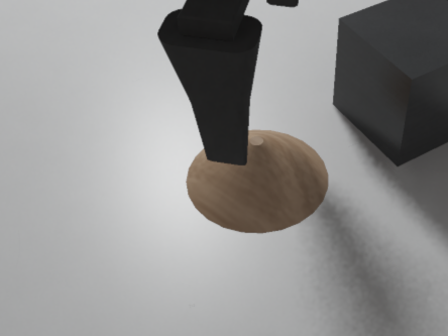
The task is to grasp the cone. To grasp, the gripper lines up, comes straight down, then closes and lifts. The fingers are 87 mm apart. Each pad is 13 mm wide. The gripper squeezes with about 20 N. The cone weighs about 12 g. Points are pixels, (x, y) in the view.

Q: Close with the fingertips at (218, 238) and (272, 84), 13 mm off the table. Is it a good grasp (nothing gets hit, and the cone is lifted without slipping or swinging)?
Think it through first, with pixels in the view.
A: Way in: clear.
The fingers overlap it by 8 mm from their tips.
They meet a corner or a slope.
That's too steep for friction to hold.
Answer: No.
